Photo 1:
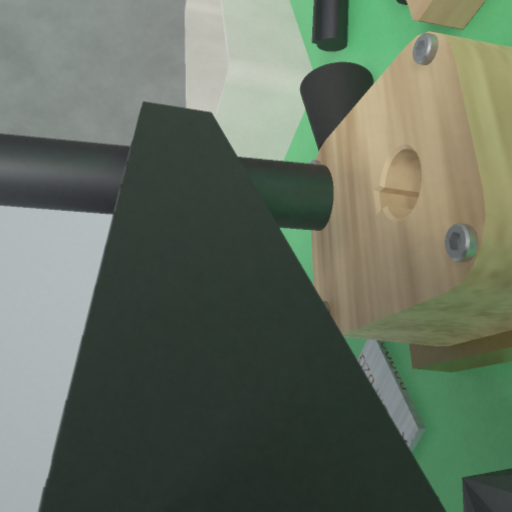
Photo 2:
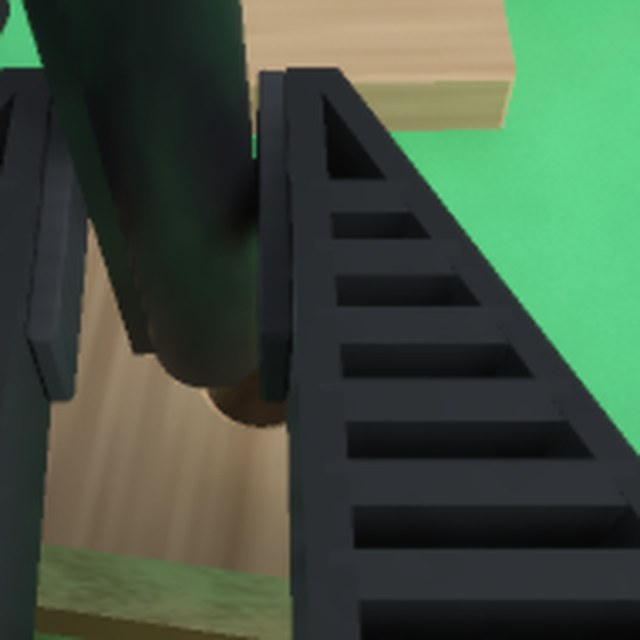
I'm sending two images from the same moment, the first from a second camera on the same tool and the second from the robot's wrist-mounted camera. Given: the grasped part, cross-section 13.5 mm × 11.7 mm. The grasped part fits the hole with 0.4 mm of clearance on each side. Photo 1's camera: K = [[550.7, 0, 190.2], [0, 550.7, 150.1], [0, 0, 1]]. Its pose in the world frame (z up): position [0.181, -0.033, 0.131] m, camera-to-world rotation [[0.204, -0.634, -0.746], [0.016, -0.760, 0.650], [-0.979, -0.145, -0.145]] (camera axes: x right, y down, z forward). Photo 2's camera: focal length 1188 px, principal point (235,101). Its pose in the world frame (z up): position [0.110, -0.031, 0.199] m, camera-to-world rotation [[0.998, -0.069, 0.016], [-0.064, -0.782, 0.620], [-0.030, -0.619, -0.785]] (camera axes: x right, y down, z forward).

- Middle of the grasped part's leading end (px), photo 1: (320,197)
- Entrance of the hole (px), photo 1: (399,182)
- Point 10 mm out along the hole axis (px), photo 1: (345,175)
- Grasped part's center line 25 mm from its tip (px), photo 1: (180,185)
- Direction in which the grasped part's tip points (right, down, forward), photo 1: [0.99, 0.10, 0.14]
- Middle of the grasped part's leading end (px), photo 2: (210,332)
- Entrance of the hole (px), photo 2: (260,369)
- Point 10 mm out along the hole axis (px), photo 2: (259,326)
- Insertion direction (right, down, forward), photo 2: [0.03, 0.62, 0.78]
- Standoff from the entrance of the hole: 13 mm
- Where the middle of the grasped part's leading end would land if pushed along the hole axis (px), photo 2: (216,389)
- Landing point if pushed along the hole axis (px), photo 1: (388,207)

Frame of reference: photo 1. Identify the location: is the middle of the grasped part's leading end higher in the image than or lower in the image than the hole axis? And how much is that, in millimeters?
5 mm lower

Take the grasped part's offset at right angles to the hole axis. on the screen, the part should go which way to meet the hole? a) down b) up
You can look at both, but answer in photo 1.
b

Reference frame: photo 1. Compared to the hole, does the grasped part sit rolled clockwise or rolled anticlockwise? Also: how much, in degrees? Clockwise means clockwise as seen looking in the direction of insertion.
13° anticlockwise

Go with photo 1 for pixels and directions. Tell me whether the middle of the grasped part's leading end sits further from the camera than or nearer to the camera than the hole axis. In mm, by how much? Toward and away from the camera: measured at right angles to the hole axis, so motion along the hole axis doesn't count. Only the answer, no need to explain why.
3 mm further

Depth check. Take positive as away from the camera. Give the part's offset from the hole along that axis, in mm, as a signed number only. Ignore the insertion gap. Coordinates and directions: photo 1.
+3

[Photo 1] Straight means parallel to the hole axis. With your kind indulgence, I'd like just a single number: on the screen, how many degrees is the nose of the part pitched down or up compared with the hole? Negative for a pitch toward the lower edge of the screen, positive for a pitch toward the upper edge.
+3°

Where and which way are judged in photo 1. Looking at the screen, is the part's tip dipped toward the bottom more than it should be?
No
